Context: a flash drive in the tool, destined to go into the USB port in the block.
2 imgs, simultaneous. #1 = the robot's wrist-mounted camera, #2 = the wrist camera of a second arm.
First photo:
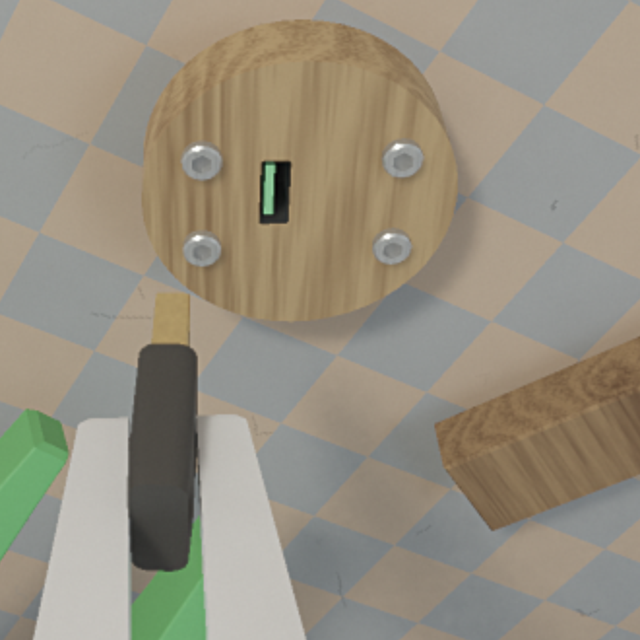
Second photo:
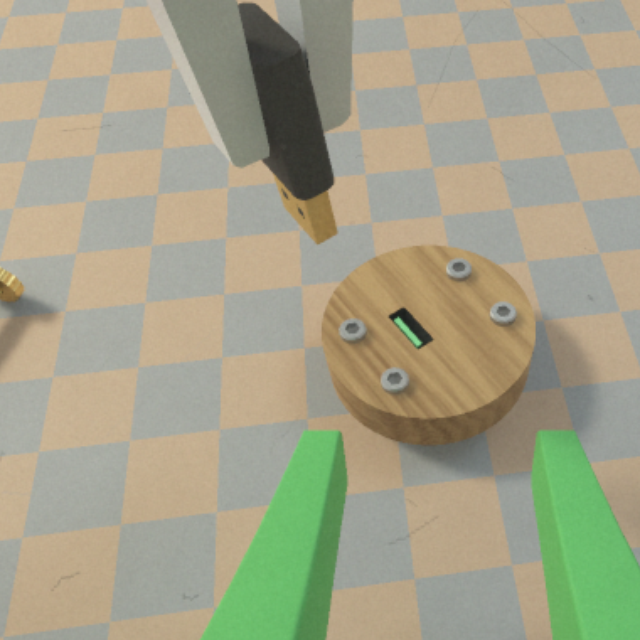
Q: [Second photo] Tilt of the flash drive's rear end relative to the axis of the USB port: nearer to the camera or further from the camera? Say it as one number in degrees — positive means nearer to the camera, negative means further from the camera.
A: 1
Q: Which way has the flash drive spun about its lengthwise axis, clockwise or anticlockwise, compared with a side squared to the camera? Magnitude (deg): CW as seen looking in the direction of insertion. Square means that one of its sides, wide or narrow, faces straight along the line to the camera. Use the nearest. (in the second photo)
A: 19° anticlockwise
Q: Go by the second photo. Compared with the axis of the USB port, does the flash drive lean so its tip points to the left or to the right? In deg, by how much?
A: 2° right
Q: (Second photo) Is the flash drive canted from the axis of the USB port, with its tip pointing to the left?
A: no
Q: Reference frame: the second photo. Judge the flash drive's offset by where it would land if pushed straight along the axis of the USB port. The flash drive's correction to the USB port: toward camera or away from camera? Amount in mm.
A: Away from camera, 2 mm.
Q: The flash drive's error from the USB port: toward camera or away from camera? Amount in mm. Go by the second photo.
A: Toward camera, 2 mm.
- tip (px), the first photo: [173, 326]
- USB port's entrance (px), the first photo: [274, 193]
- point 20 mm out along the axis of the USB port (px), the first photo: [282, 270]
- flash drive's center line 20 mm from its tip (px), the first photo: [165, 433]
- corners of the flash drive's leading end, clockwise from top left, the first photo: [155, 291], [190, 292], [190, 359], [158, 358]
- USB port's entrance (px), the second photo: [410, 327]
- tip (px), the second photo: [310, 220]
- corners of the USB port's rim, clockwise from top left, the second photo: [387, 316], [404, 306], [434, 339], [417, 350]
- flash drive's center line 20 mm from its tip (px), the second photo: [283, 127]
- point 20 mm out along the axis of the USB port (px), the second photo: [407, 271]
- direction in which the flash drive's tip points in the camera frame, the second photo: [0.04, 0.48, 0.88]
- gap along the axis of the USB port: 39 mm
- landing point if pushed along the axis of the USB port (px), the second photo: [339, 345]
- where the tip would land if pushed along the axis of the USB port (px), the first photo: [174, 163]
